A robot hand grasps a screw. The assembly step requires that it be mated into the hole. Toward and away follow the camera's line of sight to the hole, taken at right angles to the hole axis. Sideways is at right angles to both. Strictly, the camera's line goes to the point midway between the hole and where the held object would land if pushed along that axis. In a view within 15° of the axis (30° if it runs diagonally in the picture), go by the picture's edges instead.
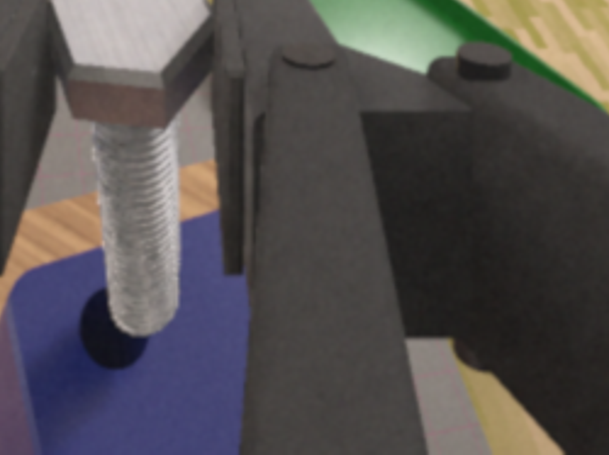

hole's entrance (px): (114, 326)
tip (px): (144, 297)
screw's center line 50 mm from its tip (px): (136, 131)
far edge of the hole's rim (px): (134, 294)
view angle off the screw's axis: 22°
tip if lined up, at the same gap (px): (126, 307)
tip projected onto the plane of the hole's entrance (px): (132, 316)
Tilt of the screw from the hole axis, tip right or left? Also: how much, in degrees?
right, 14°
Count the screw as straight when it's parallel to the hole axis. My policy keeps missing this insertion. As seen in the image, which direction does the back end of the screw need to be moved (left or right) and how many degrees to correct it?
Right, 14 degrees
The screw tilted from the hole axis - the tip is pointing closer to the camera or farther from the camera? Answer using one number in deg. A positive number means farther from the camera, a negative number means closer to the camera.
10
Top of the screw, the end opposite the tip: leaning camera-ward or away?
Camera-ward
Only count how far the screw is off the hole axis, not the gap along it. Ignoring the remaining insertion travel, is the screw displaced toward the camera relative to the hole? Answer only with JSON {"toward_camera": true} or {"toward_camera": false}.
{"toward_camera": false}
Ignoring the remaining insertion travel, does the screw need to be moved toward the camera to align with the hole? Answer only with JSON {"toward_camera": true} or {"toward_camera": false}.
{"toward_camera": true}
